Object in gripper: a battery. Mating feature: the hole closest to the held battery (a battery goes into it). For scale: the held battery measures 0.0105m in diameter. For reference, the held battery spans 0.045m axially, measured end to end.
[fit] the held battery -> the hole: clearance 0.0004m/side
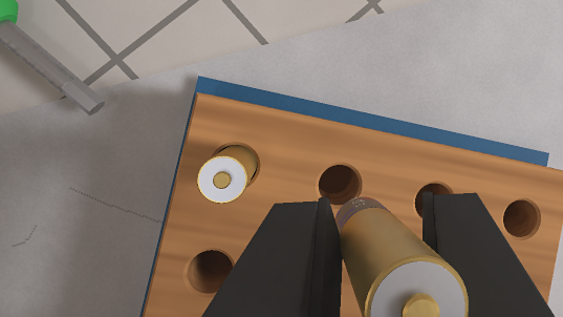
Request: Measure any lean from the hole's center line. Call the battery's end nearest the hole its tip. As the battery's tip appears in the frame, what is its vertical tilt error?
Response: Tip tilted down
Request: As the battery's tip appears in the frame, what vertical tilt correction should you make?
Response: Tip tilted up
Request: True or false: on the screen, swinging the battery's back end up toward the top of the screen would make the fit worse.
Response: True
